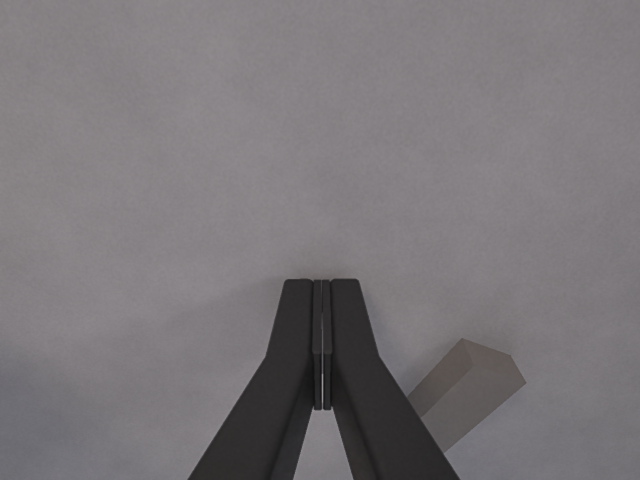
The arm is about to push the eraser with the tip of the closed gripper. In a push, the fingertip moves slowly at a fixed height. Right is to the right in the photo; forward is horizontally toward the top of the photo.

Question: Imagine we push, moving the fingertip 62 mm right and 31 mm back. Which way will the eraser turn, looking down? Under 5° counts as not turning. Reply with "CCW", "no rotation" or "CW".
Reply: CW
